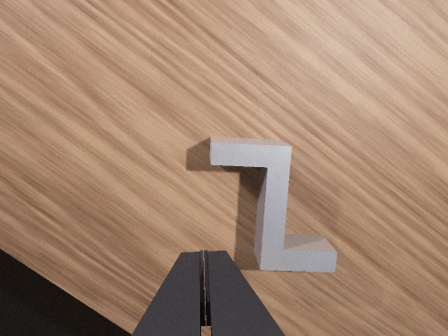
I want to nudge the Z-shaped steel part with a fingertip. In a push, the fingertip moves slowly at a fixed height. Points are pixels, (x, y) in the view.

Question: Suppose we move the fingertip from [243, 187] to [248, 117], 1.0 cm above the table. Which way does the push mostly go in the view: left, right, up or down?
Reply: up

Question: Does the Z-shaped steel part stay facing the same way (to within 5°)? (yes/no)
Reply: no
